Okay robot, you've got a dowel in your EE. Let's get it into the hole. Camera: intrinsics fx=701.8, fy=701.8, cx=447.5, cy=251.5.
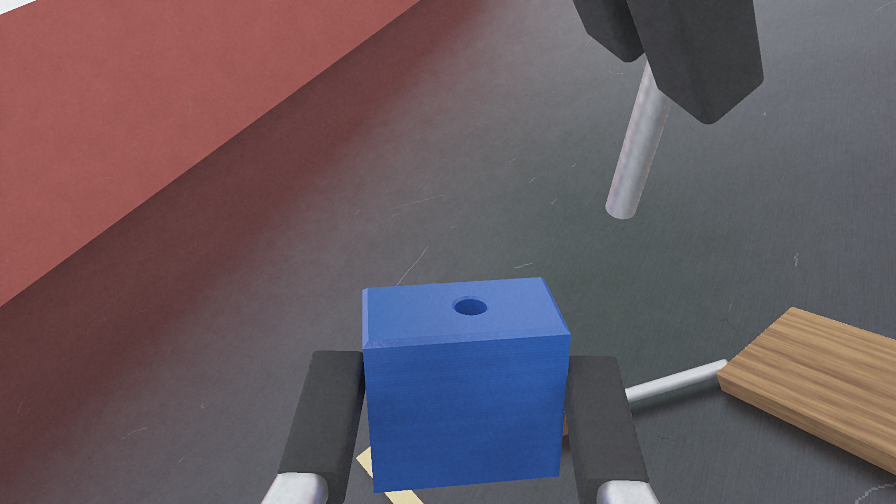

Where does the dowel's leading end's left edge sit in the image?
(608, 209)
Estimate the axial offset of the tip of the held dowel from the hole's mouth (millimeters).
23.8
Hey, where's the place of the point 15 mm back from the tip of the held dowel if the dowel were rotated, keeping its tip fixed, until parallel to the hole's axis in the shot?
(630, 113)
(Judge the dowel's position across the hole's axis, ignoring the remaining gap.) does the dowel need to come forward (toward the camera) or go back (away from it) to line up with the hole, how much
back, 9.2 mm
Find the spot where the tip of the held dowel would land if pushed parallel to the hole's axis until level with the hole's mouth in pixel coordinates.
(604, 342)
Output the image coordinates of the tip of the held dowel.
(619, 211)
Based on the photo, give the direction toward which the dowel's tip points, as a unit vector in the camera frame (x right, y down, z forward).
[-0.05, 0.69, 0.72]
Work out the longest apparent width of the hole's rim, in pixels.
33
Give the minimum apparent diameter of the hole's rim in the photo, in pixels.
17
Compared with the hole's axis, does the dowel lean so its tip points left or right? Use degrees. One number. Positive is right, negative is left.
-6.0
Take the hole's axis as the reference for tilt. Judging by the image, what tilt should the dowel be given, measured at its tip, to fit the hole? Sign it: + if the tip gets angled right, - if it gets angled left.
6.0°
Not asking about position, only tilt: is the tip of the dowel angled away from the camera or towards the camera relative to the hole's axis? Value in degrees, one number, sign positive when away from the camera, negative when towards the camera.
18.8
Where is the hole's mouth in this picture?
(470, 305)
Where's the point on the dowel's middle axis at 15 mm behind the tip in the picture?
(644, 130)
